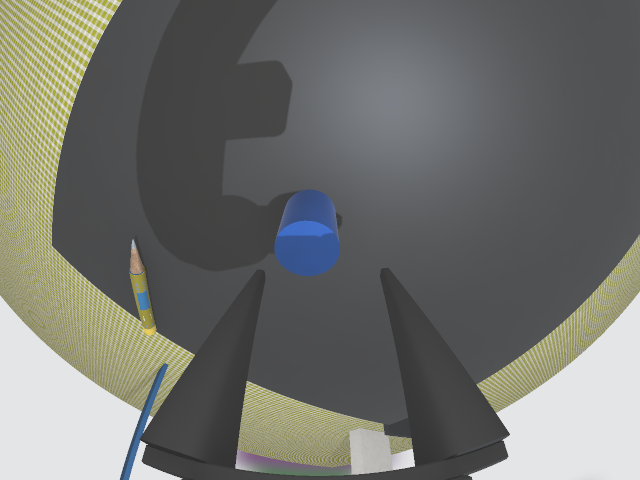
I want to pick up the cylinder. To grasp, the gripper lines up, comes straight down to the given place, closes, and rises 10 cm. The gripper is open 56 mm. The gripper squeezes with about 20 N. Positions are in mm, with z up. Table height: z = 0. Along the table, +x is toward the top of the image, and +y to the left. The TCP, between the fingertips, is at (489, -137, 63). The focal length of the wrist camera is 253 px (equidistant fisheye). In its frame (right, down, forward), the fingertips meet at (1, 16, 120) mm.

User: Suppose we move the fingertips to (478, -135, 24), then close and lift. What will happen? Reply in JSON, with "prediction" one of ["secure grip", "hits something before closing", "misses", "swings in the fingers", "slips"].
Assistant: {"prediction": "slips"}

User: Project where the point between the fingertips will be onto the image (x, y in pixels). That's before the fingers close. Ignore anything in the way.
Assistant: (319, 248)

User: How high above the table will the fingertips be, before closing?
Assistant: 24 mm
